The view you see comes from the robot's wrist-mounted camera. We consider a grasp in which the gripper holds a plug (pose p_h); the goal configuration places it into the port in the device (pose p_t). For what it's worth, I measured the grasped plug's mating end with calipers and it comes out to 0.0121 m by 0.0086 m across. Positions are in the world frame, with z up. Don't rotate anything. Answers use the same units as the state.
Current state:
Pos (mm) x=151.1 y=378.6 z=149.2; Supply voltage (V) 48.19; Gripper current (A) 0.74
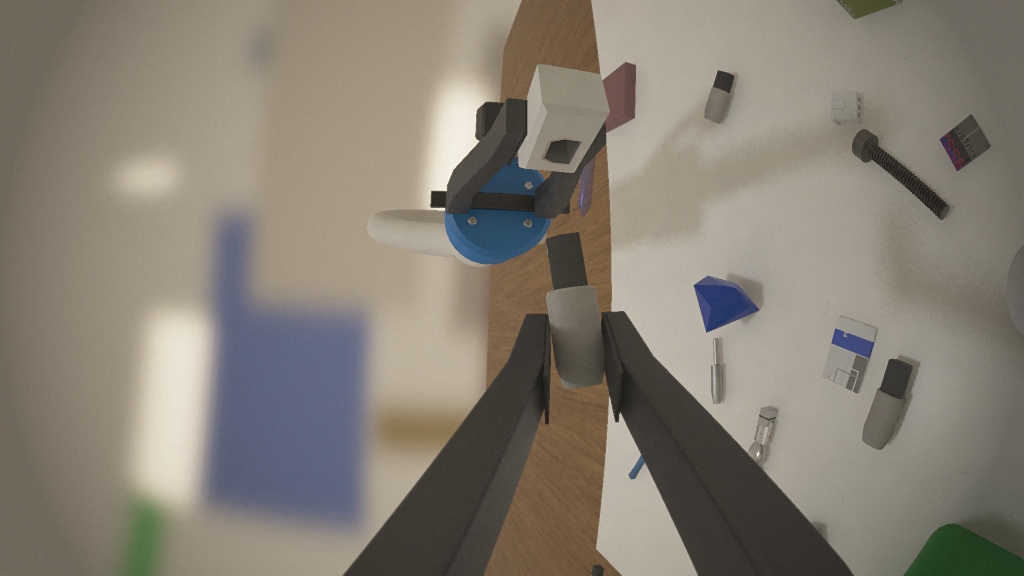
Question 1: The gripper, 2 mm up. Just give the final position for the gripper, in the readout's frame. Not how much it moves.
x=151.1 y=378.6 z=151.2
